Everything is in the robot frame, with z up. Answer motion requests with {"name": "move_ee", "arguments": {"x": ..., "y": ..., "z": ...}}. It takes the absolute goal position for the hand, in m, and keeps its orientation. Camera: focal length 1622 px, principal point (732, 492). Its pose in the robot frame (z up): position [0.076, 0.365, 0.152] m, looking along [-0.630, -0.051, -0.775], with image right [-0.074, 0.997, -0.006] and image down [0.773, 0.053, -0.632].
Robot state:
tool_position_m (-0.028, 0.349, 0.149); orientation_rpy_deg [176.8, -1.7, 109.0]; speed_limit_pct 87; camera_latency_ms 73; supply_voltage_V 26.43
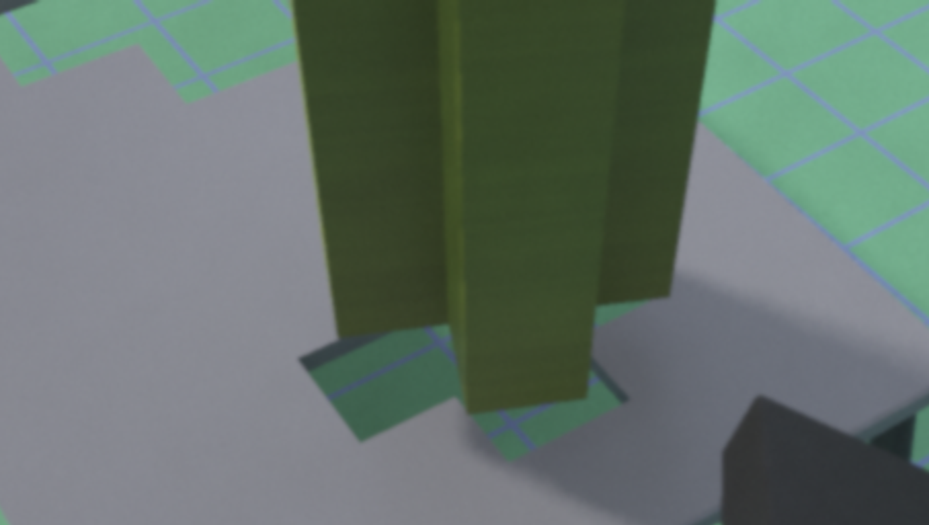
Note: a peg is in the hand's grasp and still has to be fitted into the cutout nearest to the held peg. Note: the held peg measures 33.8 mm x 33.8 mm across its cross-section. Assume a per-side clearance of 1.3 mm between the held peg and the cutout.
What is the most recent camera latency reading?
73 ms
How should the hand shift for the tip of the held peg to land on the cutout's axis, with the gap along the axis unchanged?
{"name": "move_ee", "arguments": {"x": -0.029, "y": 0.346, "z": 0.149}}
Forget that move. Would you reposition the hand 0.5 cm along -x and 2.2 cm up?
{"name": "move_ee", "arguments": {"x": -0.033, "y": 0.349, "z": 0.171}}
